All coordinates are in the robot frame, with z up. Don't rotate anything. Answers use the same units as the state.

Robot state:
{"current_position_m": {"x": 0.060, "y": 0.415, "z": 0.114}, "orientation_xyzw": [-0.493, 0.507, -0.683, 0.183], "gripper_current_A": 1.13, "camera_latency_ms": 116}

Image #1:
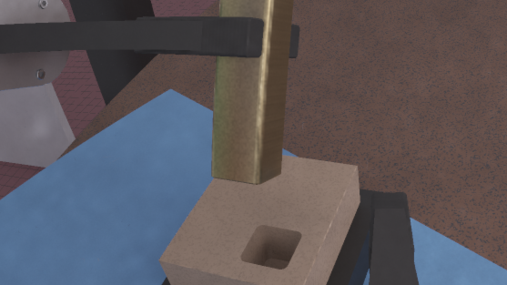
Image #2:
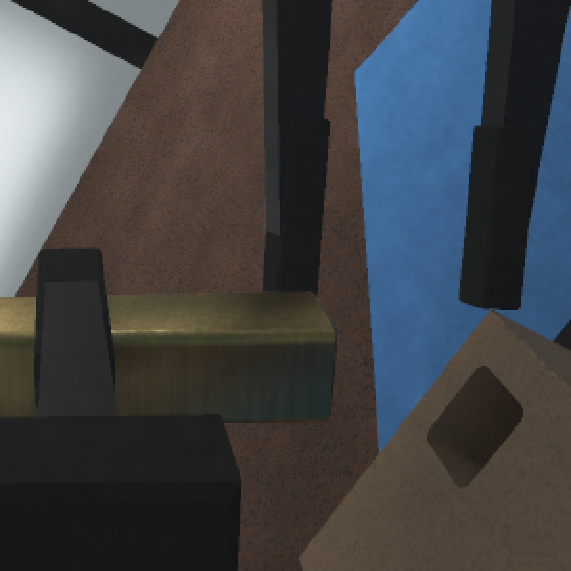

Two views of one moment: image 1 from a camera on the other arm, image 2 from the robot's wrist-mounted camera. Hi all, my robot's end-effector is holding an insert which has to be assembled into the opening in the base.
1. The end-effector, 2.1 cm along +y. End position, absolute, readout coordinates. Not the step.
{"x": 0.060, "y": 0.436, "z": 0.114}

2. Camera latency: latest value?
116 ms
